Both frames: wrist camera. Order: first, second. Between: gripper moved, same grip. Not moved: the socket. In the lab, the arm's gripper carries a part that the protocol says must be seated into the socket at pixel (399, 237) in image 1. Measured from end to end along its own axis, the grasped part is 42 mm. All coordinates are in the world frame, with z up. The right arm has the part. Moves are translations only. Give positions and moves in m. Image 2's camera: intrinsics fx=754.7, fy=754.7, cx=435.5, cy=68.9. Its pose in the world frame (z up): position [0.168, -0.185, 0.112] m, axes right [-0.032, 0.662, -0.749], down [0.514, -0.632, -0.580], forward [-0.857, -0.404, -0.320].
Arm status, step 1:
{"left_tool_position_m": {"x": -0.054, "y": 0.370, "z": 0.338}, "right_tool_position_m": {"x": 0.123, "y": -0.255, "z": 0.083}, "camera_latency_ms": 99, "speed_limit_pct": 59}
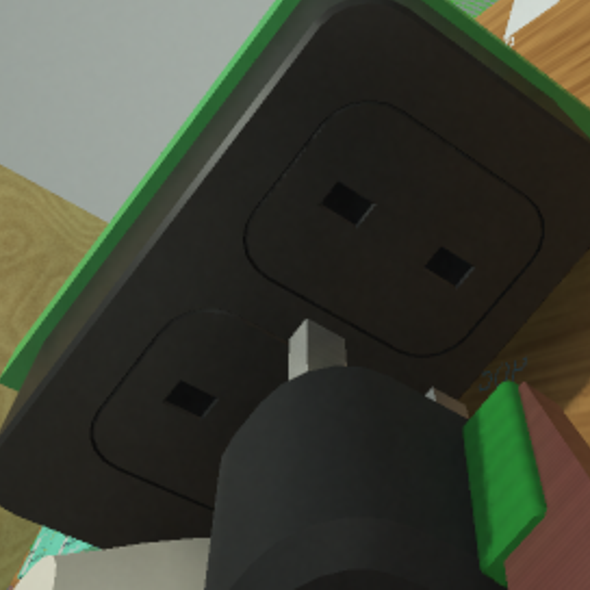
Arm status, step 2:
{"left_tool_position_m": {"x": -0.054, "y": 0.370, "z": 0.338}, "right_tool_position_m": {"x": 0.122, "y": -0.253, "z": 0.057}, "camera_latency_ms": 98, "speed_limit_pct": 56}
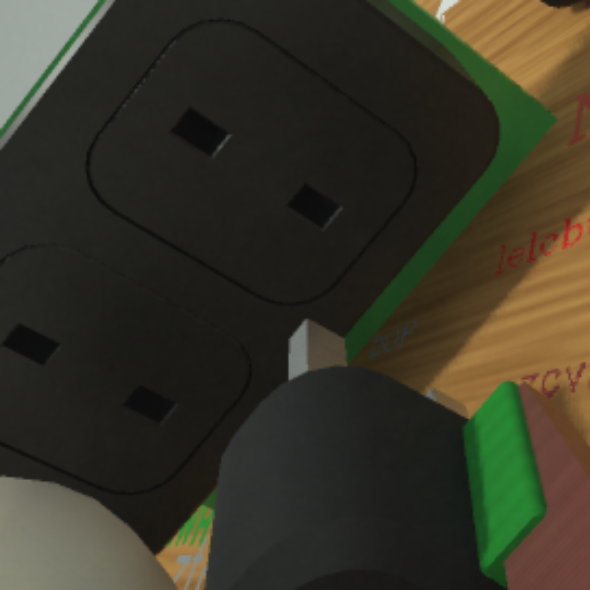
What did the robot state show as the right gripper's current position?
{"x": 0.122, "y": -0.253, "z": 0.057}
